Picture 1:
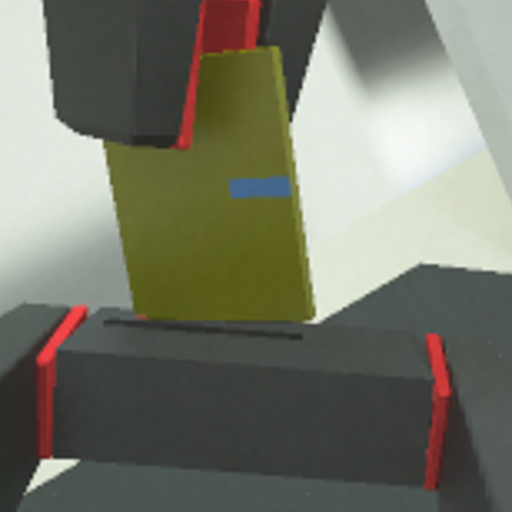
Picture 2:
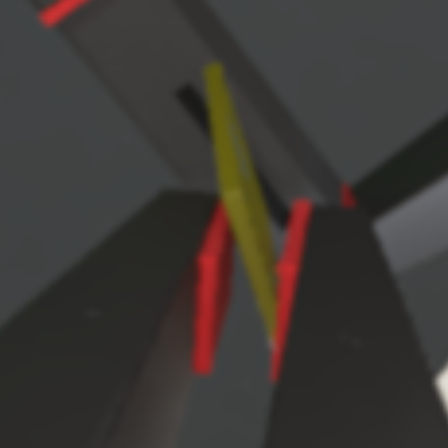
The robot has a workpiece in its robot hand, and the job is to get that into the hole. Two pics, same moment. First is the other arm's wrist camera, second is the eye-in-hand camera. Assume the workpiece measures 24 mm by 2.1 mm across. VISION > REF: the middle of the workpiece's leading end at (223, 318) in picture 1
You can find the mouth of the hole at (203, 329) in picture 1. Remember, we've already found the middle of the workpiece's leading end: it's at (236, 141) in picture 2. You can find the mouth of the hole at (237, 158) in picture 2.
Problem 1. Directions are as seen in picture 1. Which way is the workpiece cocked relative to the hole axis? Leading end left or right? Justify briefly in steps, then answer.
Leading end at (223, 318)
20 mm back along its center line: (197, 159)
If it were straight, that would be at (233, 156)
The difference has a component of 35.9 px left
At about 8.54 px/mm, that's 35.9 / 8.54 = 4.2 mm
Its tail end leans asin(4.2 / 20) = 12° that way, so its leading end points right
Final answer: Right
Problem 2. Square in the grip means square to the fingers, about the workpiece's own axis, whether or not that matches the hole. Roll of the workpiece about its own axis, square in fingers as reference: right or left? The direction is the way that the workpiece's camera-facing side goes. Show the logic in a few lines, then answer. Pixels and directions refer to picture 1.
Across its leading end, its midline runs from (140, 317) to (313, 319)
Square in the fingers, that would run from (159, 307) to (295, 331)
So it's rolled about 18° right
Final answer: Right
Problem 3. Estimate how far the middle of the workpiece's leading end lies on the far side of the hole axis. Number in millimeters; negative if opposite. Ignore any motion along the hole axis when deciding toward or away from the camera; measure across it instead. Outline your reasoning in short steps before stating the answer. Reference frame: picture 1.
Picture 1: leading end at (223, 318), hole at (203, 329)
Picture 2: leading end at (236, 141), hole at (237, 158)
Let g be the gap along the axis, d the offset away from picture 1's camera, and s the offset to the right in picture 1
s ≈ 2.4 mm
In picture 1 it looks 1.4 mm out along the axis: 0.96 g + 0.27 d = 1.4
In picture 2 it looks -2.2 mm out along the axis: 0.4 g + 0.77 d - 0.5 s = -2.2
Solving: g = 2.1 mm, d = -2.4 mm
Final answer: -2.4
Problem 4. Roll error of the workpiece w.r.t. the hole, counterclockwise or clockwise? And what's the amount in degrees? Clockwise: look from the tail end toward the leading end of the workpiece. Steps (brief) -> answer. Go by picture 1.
Across its leading end, its midline runs from (140, 317) to (313, 319)
Matched to the hole, that would run from (126, 329) to (320, 307)
So it's rolled about 21° clockwise
Final answer: Clockwise, 21°
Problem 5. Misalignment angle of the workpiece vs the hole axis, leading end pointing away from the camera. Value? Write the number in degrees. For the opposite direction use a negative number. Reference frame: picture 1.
3
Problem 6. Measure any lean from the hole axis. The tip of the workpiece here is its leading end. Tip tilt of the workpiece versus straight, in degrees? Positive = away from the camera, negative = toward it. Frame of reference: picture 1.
+3°
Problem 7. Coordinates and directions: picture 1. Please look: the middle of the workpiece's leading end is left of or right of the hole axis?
Right
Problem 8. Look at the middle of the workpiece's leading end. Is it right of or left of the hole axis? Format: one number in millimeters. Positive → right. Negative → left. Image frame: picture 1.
2.4
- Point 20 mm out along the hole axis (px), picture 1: (213, 171)
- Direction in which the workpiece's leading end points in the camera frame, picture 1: [0.12, 0.96, 0.25]
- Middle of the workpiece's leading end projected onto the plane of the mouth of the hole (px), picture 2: (238, 135)
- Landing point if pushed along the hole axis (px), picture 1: (222, 335)
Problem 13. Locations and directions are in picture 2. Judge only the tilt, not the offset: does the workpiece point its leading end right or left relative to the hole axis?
Left
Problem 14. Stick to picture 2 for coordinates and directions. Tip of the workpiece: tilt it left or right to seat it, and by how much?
Right by 12°
